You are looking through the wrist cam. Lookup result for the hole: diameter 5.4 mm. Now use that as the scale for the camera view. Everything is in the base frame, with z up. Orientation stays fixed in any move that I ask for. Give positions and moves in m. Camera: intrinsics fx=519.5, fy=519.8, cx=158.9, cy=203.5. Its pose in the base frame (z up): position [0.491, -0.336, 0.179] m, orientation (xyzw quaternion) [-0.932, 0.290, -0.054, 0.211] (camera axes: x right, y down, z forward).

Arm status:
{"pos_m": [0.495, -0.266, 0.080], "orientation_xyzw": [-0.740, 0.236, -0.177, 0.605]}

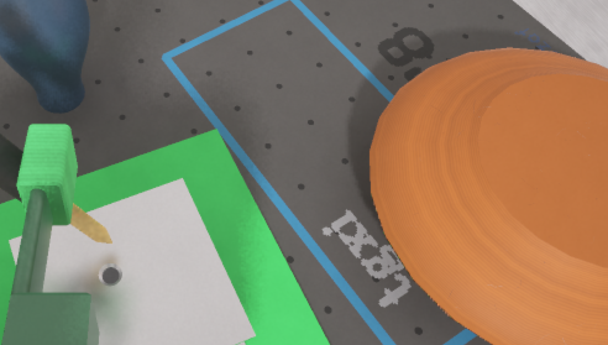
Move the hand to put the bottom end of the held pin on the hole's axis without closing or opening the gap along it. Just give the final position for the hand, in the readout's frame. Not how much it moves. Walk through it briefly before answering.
Now at [0.495, -0.266, 0.080]
Move by [-0.005, -0.006, 0.000]
x: 0.495 - 0.005 = 0.490
y: -0.266 - 0.006 = -0.272
z: 0.080 + 0.000 = 0.080
Answer: [0.490, -0.272, 0.080]

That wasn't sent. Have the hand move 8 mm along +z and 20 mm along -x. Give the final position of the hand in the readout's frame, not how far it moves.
[0.475, -0.266, 0.088]
